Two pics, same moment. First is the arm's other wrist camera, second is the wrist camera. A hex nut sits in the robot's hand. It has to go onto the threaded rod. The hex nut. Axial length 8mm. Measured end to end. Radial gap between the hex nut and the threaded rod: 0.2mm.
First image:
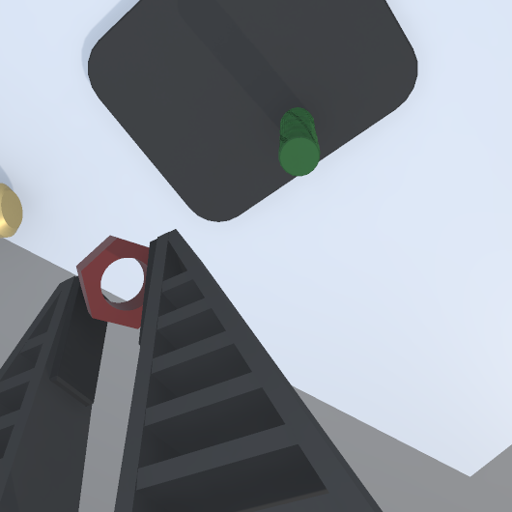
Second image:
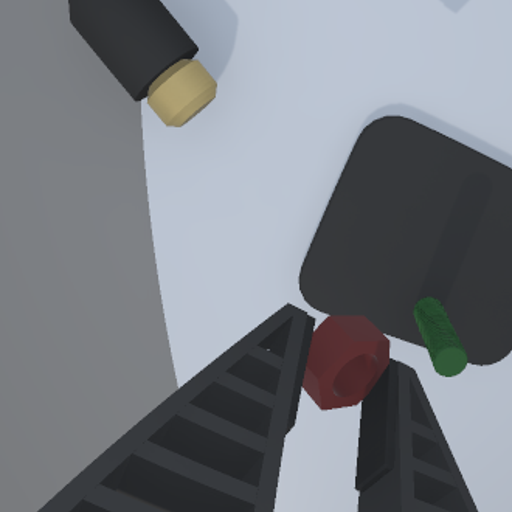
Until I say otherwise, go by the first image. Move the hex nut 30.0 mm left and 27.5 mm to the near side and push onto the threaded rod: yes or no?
No. That move goes the wrong way. Tilt the hex nut's back end 20.6° left and 28.7° to the far side, pivoting on its leading end. Shift the hex nut 30.0 mm right and 27.5 mm to the near side. Then guide it straight on.
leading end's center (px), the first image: (119, 278)
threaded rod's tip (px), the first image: (299, 156)
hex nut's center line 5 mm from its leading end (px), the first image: (124, 281)
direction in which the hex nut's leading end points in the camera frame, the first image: [-0.37, -0.14, 0.92]
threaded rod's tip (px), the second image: (451, 362)
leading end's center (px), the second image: (330, 348)
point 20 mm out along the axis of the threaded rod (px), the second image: (469, 403)
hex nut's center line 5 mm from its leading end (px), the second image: (345, 364)
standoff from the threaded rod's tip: 31.5 mm
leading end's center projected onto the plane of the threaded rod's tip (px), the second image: (326, 286)
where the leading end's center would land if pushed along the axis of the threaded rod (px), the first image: (153, 219)
